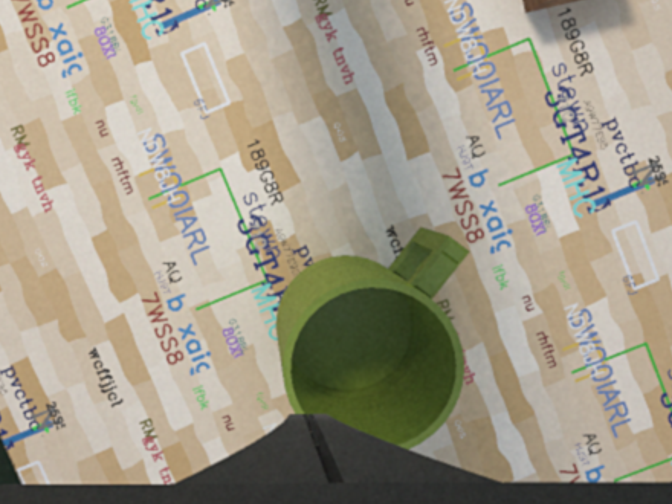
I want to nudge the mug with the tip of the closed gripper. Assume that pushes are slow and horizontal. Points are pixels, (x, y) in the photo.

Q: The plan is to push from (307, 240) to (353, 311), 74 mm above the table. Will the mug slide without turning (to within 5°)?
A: Yes.
